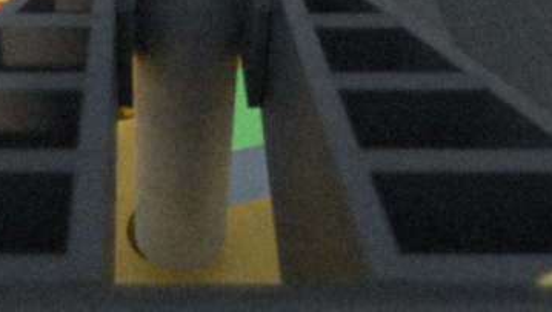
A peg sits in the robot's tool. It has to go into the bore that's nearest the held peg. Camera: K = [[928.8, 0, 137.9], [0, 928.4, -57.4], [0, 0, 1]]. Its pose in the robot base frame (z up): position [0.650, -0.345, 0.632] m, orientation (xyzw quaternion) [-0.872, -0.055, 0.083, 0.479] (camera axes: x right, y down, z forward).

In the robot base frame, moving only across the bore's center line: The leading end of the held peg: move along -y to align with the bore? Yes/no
No
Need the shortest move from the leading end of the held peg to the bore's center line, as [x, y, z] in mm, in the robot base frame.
[-1.5, 1.9, 0.0]
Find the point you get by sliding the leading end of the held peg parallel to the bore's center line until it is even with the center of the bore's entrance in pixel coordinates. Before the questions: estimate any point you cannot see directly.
[180, 240]
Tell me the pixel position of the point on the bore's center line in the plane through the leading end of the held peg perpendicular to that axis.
[171, 223]
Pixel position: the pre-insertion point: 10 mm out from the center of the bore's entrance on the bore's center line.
[172, 178]
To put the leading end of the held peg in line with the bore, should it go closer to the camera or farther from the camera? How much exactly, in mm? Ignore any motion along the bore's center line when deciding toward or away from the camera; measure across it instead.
2.0 mm farther
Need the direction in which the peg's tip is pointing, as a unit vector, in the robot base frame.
[-0.09, -0.01, -1.00]
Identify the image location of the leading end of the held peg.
[180, 234]
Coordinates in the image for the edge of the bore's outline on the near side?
[171, 266]
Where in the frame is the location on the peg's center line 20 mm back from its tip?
[184, 128]
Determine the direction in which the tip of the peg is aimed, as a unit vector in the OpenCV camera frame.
[0.00, 0.85, 0.53]
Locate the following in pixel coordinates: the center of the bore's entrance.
[171, 229]
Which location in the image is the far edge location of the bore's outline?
[172, 195]
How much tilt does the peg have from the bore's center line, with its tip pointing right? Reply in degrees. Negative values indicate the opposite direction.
-1.0
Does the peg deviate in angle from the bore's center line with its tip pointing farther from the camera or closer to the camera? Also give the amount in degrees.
1.5° farther
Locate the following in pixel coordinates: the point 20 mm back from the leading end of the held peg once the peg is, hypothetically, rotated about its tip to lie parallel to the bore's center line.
[181, 125]
